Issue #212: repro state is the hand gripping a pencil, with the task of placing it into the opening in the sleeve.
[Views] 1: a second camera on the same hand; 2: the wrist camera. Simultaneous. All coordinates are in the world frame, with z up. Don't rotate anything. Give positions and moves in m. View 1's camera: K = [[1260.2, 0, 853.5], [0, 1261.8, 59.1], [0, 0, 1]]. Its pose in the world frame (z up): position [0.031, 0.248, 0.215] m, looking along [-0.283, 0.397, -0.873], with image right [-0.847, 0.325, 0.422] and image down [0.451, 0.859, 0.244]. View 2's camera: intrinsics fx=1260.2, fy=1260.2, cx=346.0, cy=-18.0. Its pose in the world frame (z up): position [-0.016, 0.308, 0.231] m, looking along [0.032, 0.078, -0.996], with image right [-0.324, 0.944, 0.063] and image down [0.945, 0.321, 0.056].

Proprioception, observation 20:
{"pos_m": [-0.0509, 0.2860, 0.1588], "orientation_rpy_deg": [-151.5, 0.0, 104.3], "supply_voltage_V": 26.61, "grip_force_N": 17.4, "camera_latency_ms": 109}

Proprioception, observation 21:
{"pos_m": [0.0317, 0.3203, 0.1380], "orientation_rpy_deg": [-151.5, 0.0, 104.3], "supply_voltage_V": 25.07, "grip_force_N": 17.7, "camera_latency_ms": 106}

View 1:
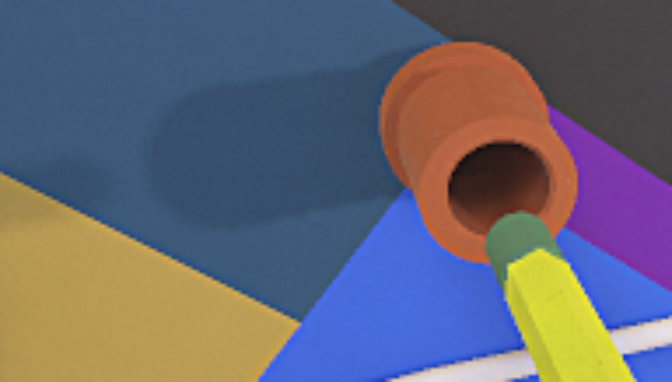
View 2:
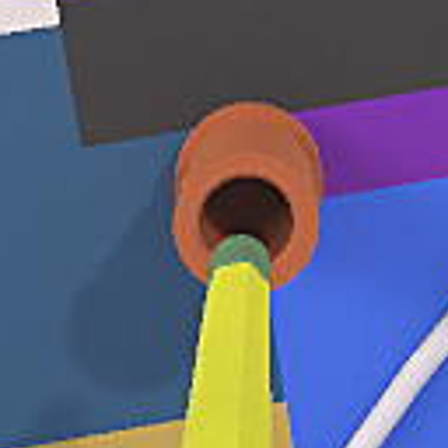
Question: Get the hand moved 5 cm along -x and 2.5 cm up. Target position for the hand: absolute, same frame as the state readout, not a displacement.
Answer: [-0.0183, 0.3203, 0.1630]
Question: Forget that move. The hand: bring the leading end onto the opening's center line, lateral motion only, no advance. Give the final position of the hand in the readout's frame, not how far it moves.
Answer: [0.0306, 0.3205, 0.1380]
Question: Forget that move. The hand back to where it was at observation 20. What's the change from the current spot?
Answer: [-0.0826, -0.0343, 0.0208]
